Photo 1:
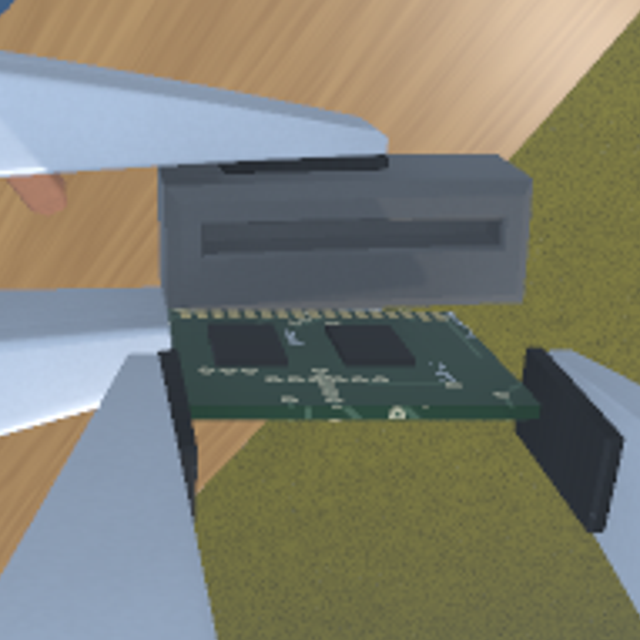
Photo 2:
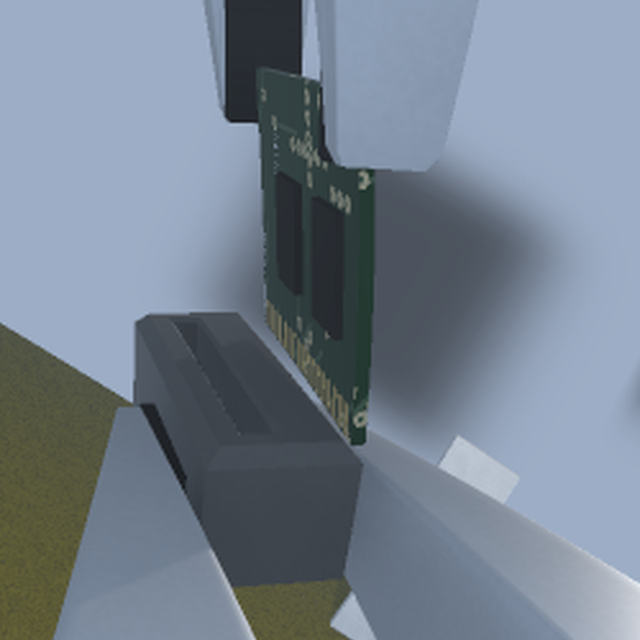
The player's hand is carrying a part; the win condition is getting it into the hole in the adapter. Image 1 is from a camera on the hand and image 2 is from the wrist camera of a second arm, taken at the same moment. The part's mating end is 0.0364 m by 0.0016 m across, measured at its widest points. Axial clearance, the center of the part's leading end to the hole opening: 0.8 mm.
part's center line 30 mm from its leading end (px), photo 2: [306, 120]
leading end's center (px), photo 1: [312, 315]
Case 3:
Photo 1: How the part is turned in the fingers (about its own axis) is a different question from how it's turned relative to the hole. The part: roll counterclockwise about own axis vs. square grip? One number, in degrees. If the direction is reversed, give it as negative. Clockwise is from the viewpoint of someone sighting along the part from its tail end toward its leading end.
-0.1
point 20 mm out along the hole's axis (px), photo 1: [399, 290]
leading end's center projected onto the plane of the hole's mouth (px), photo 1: [311, 313]
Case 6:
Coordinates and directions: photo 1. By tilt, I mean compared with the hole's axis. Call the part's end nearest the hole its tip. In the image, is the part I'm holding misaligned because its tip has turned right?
Yes
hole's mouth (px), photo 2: [216, 365]
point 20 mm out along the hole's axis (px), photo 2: [224, 205]
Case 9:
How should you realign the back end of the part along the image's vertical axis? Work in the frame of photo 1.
Tilt it down
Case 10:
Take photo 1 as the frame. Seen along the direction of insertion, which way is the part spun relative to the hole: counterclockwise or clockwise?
It's spun clockwise.
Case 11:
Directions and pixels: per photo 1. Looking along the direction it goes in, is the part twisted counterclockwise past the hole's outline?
No.
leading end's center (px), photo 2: [308, 374]
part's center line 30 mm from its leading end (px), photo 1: [358, 397]
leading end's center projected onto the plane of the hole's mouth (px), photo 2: [307, 381]
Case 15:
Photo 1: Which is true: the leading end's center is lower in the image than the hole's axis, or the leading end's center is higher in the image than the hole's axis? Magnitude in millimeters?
lower, 10.2 mm
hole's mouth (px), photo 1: [358, 236]
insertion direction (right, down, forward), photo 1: [-0.01, -0.41, 0.91]
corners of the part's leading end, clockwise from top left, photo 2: [264, 322], [275, 321], [365, 445], [350, 447]
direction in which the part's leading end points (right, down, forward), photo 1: [0.03, -0.33, 0.94]
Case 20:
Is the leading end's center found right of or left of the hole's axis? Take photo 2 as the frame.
right
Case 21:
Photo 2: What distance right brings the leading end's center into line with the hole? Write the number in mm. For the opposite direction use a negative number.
-11.2
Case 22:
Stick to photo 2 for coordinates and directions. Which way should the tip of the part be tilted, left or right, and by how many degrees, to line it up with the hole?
Left, 4.2 degrees
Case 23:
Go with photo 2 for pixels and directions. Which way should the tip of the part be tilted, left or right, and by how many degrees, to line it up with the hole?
Left, 4.2 degrees
